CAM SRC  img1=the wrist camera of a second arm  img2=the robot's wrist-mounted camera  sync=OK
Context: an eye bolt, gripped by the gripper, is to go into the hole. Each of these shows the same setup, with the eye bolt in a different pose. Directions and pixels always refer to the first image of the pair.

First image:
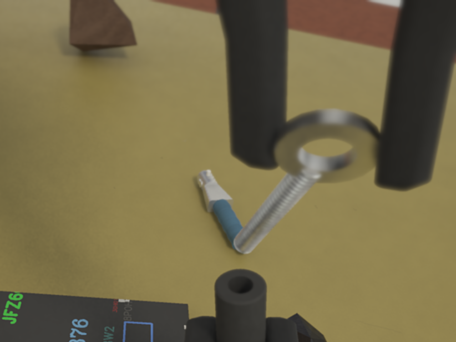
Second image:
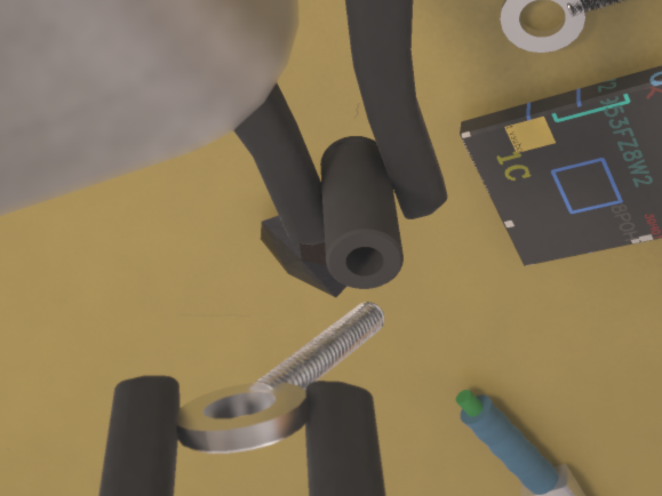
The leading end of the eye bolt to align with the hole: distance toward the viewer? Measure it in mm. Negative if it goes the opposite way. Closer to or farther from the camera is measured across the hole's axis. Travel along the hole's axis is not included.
2.8
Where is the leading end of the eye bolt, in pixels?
(243, 244)
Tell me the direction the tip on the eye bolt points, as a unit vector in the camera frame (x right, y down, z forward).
[-0.25, 0.45, 0.86]

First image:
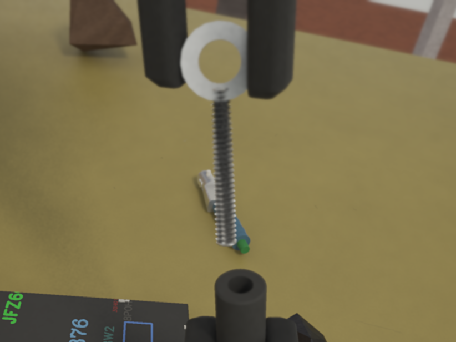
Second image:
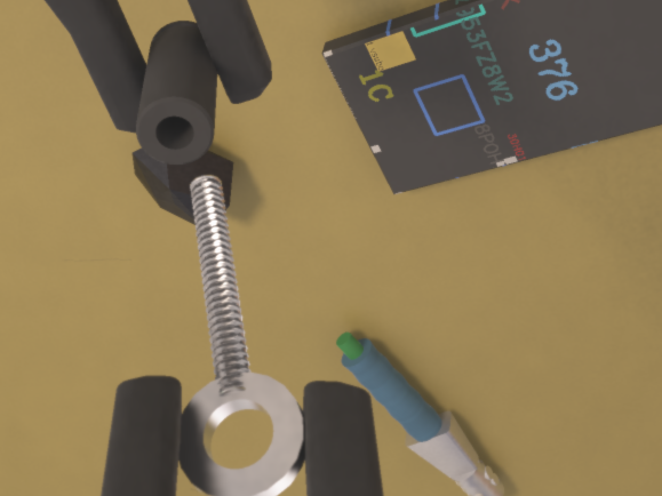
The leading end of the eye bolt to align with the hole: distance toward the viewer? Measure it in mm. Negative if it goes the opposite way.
4.8
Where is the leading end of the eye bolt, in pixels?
(226, 243)
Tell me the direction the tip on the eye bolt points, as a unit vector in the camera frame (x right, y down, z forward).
[0.05, 0.97, 0.22]

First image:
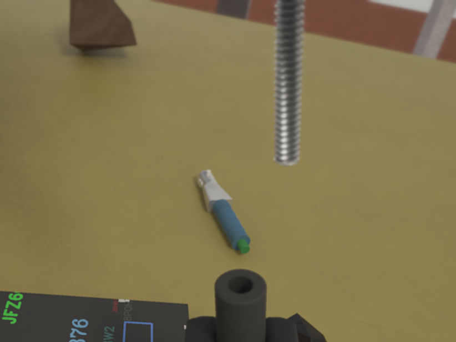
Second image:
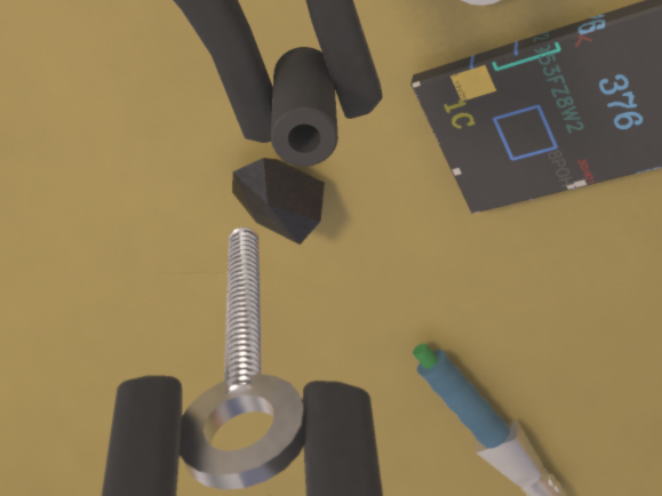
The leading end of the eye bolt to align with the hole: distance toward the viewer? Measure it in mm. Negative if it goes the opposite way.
-2.4
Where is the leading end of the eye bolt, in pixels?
(286, 161)
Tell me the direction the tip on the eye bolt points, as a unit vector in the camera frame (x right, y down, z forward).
[0.07, 0.86, 0.50]
